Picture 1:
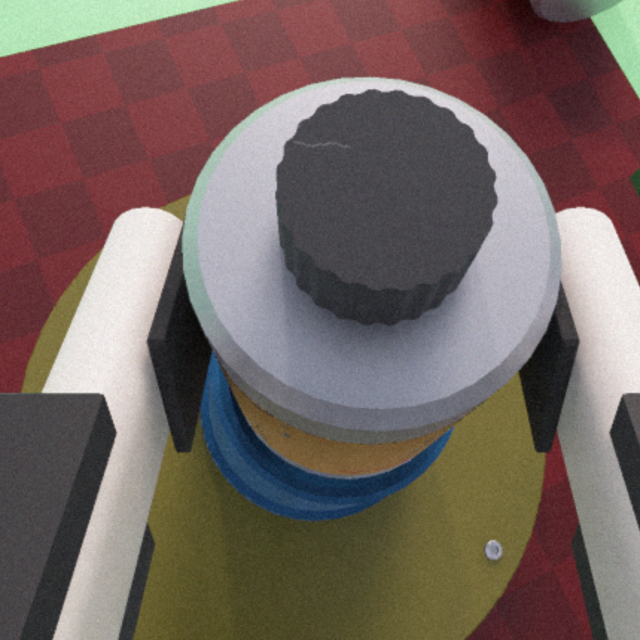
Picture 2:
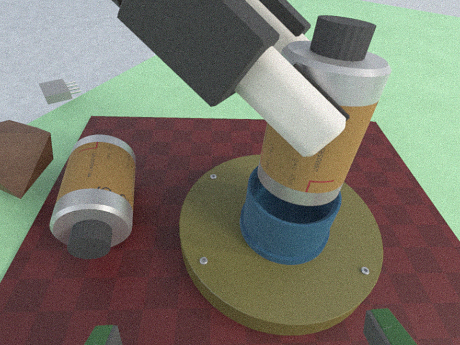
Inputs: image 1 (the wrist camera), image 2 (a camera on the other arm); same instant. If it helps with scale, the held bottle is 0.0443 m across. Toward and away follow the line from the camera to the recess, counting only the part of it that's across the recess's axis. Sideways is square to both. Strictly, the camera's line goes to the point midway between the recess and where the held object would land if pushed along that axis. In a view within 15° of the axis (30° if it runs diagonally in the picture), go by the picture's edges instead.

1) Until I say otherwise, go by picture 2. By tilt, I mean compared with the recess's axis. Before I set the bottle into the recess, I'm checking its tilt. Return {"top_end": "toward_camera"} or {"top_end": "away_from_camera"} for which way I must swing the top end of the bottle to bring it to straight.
{"top_end": "toward_camera"}
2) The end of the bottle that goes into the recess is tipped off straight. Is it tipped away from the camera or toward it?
toward
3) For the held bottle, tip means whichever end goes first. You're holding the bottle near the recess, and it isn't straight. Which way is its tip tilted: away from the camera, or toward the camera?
toward
